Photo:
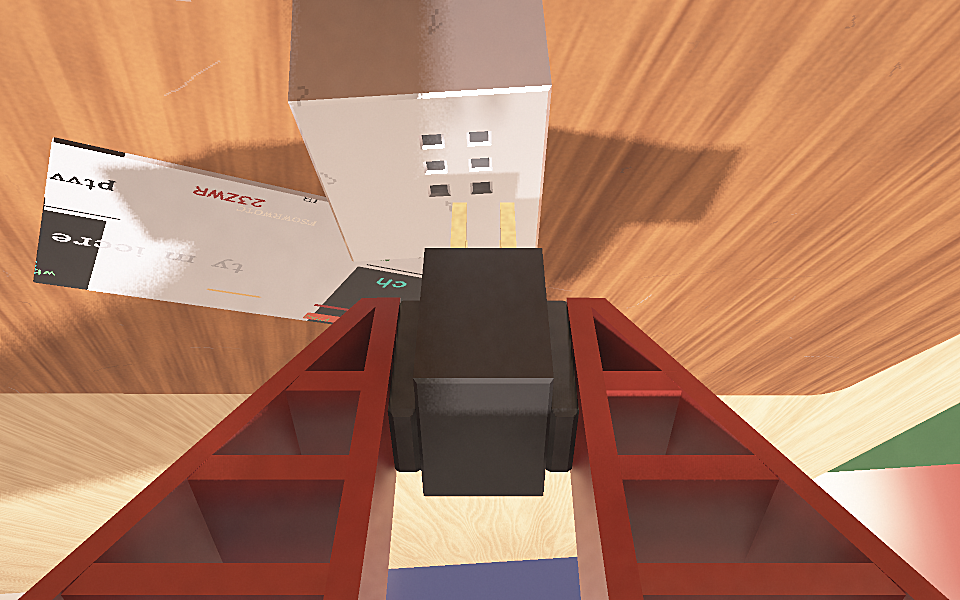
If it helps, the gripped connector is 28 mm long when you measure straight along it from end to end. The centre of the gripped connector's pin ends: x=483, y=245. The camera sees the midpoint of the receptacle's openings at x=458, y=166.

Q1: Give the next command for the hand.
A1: Tilt the gripped connector's tail end 3° right and 25° away from the camera, pivoting on its tip. Roll it 2° counterclockwise, as seen from its tail end. Shift the gripped connector 2.3 mm left and 2.6 mm towards the camera. Then push it straight in.

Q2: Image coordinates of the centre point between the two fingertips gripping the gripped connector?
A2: x=483, y=329

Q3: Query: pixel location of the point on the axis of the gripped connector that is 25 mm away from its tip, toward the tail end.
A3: x=483, y=421

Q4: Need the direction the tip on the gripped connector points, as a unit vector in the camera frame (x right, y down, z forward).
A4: [0.00, -0.67, 0.74]

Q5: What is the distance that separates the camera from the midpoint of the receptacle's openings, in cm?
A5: 9.1 cm

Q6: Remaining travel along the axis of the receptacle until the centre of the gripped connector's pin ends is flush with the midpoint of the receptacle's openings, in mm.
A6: 8.9 mm

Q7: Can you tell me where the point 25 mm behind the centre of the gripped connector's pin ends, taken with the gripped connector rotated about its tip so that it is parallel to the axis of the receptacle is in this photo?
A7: x=498, y=469

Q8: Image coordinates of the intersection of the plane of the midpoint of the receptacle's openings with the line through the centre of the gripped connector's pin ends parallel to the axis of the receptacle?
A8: x=478, y=177

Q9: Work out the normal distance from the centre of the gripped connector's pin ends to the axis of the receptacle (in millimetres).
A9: 3.5 mm
